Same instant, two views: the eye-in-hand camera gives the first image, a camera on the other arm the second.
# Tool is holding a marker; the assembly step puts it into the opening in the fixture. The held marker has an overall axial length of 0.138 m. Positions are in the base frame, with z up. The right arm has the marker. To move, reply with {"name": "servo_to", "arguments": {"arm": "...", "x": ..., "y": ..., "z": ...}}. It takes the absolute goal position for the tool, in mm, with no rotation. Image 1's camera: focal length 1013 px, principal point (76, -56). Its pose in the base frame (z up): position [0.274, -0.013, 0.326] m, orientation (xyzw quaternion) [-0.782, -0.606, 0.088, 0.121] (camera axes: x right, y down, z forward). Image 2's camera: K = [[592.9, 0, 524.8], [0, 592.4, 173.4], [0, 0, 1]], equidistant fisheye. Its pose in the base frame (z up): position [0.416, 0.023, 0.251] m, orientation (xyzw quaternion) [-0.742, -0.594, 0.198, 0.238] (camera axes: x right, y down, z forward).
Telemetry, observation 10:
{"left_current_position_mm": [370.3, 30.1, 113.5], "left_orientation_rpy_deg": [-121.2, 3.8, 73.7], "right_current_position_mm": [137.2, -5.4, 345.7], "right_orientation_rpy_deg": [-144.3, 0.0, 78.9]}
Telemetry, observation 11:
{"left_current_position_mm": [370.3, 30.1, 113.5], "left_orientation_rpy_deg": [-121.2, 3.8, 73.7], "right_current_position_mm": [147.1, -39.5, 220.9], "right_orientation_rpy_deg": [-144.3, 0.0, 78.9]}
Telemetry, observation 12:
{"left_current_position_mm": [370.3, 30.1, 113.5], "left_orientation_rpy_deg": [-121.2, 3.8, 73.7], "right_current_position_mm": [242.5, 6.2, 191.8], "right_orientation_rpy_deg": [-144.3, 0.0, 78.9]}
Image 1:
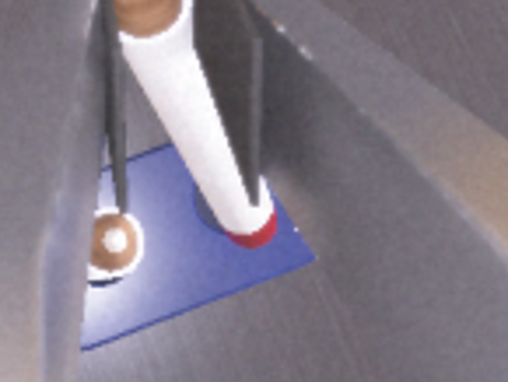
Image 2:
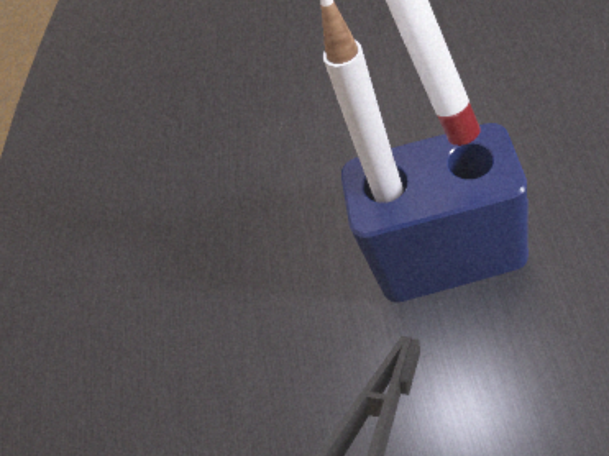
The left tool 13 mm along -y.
{"name": "servo_to", "arguments": {"arm": "left", "x": 370.3, "y": 17.1, "z": 113.5}}
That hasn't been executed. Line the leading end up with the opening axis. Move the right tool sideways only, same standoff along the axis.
{"name": "servo_to", "arguments": {"arm": "right", "x": 235.4, "y": 7.2, "z": 191.8}}
